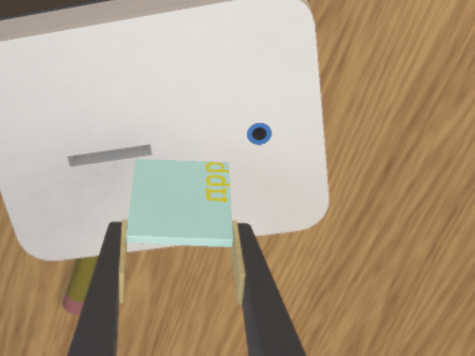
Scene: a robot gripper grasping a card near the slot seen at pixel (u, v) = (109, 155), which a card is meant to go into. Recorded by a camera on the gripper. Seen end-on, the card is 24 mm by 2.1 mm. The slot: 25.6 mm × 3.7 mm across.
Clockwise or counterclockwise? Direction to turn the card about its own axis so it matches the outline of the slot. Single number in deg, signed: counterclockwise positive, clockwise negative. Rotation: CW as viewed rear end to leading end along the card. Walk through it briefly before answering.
Across its leading end, its midline runs from (135, 161) to (228, 165)
Matched to the slot, that would run from (136, 169) to (228, 156)
So it's rolled about 12° clockwise
=> 12
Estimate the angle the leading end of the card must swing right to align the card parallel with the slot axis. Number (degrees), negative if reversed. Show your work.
Leading end at (181, 163)
30 mm back along its center line: (179, 236)
If it were straight, that would be at (177, 229)
The difference has a component of 2.8 px right
At about 4.42 px/mm, that's 2.8 / 4.42 = 0.6 mm
Its rear end leans asin(0.6 / 30) = 1° that way, so its leading end points left
=> 1
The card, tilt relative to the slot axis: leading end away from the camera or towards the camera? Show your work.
Leading end at (181, 163)
30 mm back along its center line: (179, 236)
If it were straight, that would be at (177, 229)
The difference has a component of 6.5 px away from the camera
At about 3.63 px/mm, that's 6.5 / 3.63 = 1.8 mm
Its rear end leans asin(1.8 / 30) = 3° that way, so its leading end points towards the camera
=> Towards
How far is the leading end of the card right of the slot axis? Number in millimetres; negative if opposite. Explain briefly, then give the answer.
Leading end at (181, 163), slot at (109, 155)
Gap along the axis ≈ 28.4 mm
Pushed straight in, it lands at (184, 114)
Its miss has a component of 68.5 px right
Scale that way ≈ 3.4 px/mm
Offset = 68.5 / 3.4 = 20.1 mm
=> 20.1
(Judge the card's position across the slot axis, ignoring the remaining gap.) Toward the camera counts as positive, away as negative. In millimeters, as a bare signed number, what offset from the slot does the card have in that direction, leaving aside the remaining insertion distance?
17.1
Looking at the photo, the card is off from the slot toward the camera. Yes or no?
Yes
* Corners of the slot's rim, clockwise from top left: (66, 156), (150, 144), (152, 155), (70, 167)
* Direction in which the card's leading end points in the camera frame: [0.06, -0.62, 0.79]
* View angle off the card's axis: 33 deg
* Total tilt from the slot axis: 4 deg
